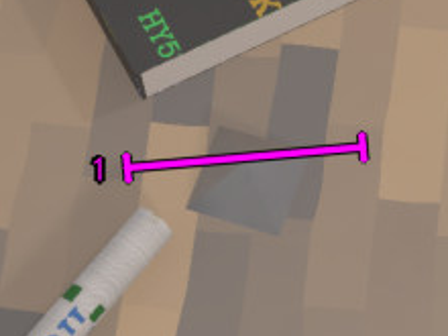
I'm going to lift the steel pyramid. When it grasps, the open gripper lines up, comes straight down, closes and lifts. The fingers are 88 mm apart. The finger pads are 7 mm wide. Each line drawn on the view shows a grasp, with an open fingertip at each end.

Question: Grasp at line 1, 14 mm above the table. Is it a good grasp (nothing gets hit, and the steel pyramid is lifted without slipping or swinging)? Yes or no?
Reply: No
